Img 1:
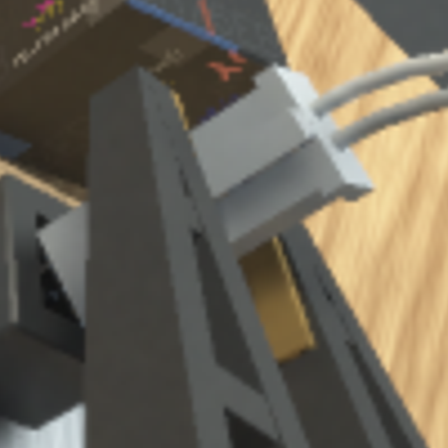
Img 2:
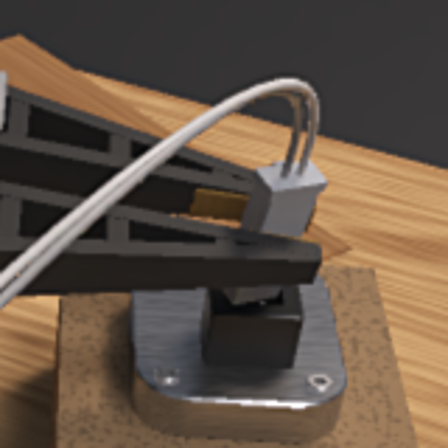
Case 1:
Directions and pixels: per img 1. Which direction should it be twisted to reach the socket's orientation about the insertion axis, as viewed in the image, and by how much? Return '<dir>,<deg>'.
clockwise,27
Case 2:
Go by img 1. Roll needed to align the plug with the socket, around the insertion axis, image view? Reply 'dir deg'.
cw 27
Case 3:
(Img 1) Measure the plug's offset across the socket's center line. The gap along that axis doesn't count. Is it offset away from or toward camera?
Toward
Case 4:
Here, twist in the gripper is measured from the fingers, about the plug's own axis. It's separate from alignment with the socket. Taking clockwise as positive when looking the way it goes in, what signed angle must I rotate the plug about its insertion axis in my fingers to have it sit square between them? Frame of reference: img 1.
27°
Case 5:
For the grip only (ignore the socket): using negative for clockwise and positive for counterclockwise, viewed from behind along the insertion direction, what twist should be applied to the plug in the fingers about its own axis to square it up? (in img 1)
-27°
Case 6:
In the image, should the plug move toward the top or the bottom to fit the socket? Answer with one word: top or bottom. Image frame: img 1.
top
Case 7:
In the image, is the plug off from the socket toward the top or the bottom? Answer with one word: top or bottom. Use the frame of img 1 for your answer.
bottom
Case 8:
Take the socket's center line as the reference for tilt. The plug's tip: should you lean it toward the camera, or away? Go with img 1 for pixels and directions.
away
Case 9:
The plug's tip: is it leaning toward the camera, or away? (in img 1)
toward
